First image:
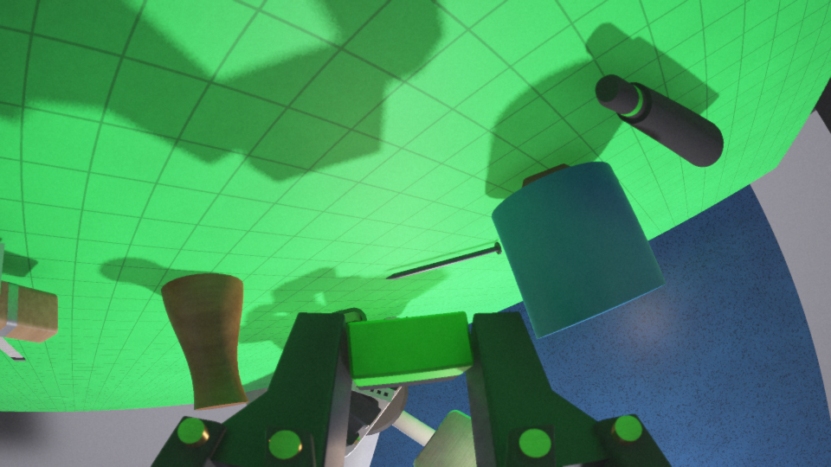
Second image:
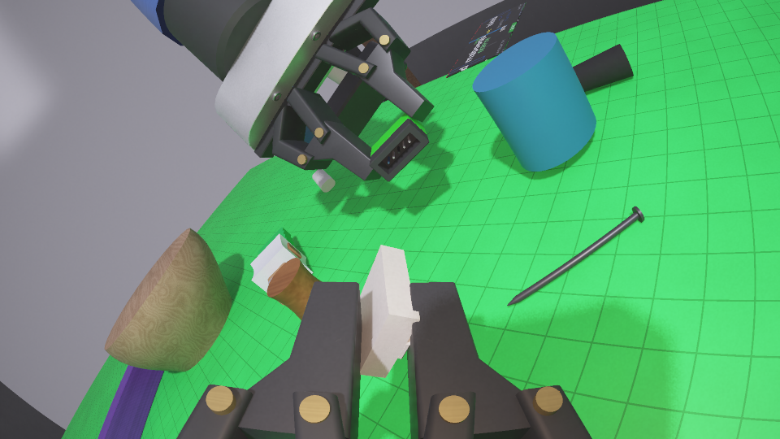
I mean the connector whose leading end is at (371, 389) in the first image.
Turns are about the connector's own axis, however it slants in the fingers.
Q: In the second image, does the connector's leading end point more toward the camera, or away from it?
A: away

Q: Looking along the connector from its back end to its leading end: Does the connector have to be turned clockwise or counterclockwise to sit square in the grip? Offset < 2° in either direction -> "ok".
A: counterclockwise

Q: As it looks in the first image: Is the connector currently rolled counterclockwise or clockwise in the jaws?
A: counterclockwise
